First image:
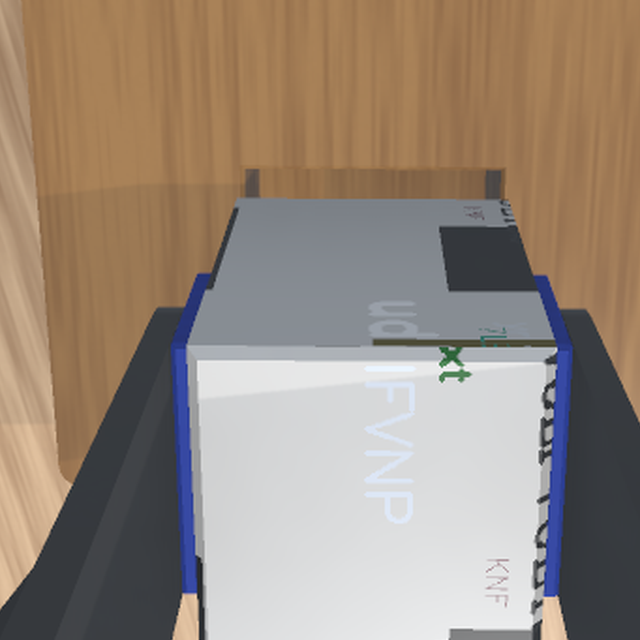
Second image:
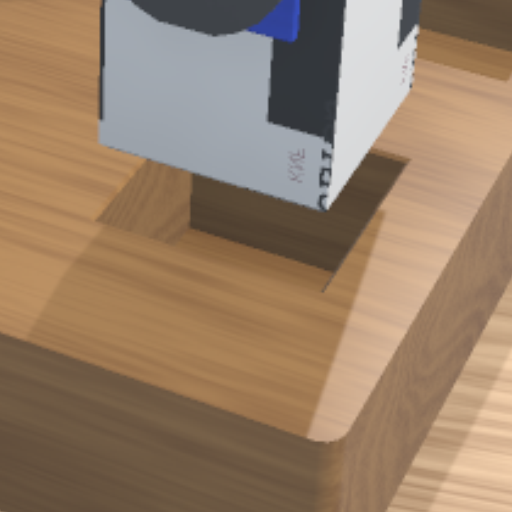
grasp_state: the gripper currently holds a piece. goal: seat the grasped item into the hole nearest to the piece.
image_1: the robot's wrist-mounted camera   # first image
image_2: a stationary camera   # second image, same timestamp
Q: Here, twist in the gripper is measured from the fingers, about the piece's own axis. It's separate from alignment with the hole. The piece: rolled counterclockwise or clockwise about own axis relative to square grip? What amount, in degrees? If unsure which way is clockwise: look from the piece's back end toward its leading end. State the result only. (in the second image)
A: 0°
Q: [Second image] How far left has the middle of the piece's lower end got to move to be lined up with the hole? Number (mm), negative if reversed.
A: 0.0
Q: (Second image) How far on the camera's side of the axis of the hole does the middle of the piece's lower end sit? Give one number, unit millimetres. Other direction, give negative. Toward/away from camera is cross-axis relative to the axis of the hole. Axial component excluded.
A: 0.0
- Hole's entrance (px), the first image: (372, 291)
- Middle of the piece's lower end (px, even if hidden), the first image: (371, 322)
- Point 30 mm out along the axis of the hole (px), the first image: (371, 405)
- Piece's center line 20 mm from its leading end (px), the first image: (371, 402)
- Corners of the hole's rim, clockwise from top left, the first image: (244, 169), (501, 171), (492, 405), (250, 404)
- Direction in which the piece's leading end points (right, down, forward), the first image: [0.00, -0.34, 0.94]
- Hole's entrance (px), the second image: (253, 188)
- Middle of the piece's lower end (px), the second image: (258, 120)
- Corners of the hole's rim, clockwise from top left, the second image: (195, 99), (406, 159), (320, 289), (94, 218)
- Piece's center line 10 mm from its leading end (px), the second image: (262, 46)
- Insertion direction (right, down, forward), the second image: [-0.02, 0.86, 0.51]
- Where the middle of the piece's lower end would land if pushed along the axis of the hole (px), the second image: (253, 188)
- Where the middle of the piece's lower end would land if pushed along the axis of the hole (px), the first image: (372, 291)
